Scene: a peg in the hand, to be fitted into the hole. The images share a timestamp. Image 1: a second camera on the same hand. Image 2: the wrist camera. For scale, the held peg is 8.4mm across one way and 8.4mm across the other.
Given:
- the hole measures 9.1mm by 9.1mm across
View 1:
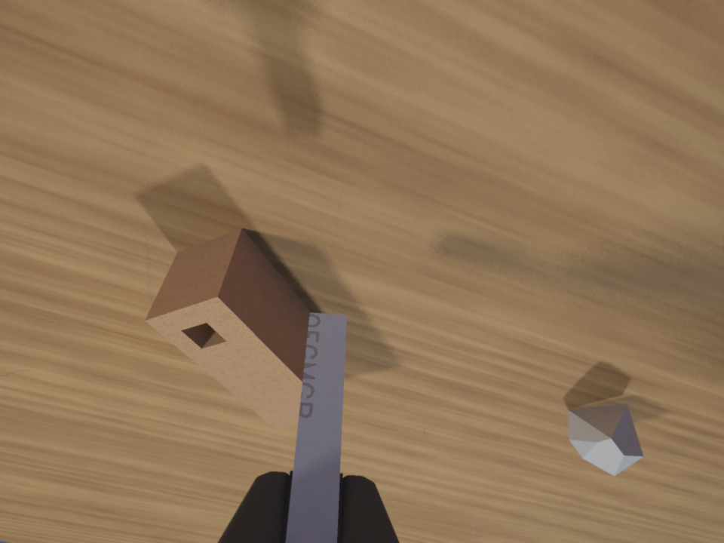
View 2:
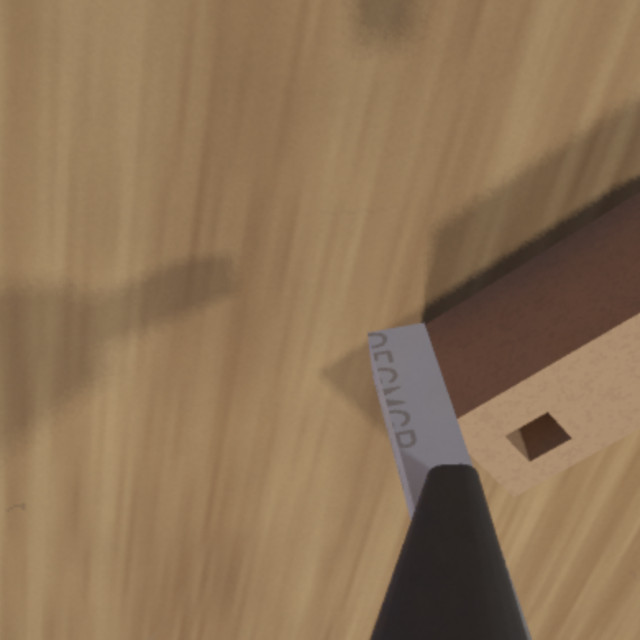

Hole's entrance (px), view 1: (204, 336)
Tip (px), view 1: (327, 322)
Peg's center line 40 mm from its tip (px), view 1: (313, 507)
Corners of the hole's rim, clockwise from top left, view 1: (180, 330), (206, 322), (227, 341), (201, 348)
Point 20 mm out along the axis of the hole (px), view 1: (181, 399)
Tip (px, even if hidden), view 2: (397, 347)
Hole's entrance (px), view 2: (538, 437)
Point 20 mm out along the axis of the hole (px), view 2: (564, 523)
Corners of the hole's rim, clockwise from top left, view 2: (504, 436), (547, 411), (572, 438), (529, 462)
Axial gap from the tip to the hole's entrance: 10.4 mm
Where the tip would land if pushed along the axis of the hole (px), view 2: (389, 303)
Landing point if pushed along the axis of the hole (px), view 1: (331, 290)
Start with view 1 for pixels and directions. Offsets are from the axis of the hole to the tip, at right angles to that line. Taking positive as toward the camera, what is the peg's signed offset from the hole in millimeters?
+30.7 mm
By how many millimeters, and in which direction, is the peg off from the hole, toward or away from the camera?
30.7 mm toward the camera
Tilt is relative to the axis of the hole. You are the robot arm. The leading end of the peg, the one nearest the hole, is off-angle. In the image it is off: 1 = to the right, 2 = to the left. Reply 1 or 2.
2
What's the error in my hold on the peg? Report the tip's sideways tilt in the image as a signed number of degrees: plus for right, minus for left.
-3°
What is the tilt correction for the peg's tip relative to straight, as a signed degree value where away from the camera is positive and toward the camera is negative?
+4°
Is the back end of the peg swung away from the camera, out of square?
Yes
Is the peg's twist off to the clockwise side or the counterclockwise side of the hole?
clockwise
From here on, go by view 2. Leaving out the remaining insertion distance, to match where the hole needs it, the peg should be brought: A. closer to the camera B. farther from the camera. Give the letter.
B
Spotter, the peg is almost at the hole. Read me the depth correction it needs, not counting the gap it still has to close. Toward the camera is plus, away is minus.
-38.1 mm
